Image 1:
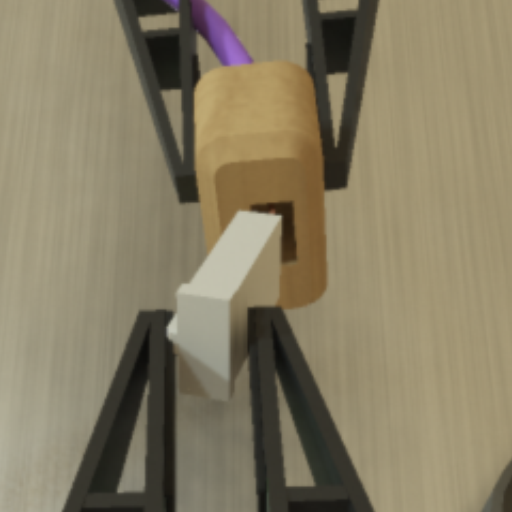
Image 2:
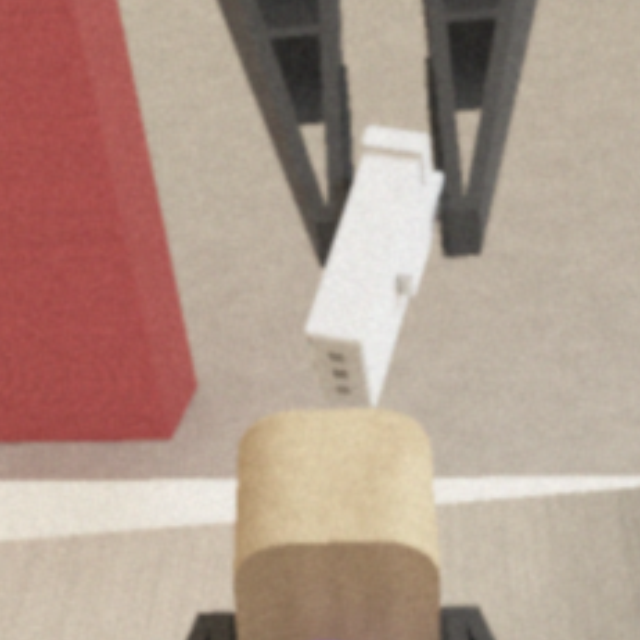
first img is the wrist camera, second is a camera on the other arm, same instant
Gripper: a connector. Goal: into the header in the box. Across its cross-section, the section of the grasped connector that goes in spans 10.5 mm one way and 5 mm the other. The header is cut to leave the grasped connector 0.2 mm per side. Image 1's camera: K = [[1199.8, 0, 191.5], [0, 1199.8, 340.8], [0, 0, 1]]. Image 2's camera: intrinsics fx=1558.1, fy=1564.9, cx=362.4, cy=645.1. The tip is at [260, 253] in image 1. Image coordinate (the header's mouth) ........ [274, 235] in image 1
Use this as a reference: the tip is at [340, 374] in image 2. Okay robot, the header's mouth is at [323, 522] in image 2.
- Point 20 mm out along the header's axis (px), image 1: [283, 353]
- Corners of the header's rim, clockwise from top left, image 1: [249, 204], [293, 200], [297, 264], [255, 268]
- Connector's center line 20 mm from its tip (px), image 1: [208, 339]
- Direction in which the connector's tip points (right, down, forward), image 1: [0.31, -0.50, 0.81]
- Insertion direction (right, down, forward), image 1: [-0.01, -0.74, 0.67]
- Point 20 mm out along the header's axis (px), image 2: [321, 369]
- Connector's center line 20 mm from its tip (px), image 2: [397, 191]
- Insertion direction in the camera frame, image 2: [0.03, 0.77, -0.64]
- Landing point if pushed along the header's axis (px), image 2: [342, 459]
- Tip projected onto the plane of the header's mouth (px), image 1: [256, 192]
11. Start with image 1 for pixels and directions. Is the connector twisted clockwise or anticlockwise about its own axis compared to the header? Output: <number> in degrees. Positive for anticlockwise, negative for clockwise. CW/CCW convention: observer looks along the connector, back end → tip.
-3
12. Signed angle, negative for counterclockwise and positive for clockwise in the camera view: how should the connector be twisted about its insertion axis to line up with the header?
-3°
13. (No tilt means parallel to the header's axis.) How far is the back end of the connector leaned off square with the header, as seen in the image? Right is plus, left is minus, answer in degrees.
-17°
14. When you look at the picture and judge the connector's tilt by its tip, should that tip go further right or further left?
The tip should go further left.
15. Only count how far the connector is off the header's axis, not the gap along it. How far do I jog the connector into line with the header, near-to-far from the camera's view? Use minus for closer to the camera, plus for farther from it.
+7.2 mm
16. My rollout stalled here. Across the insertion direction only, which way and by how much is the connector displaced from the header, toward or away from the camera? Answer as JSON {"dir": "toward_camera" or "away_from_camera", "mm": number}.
{"dir": "toward_camera", "mm": 7.2}
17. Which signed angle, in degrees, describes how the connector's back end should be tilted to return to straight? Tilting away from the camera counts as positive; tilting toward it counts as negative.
+18°
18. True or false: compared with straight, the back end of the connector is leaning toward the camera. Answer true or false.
true
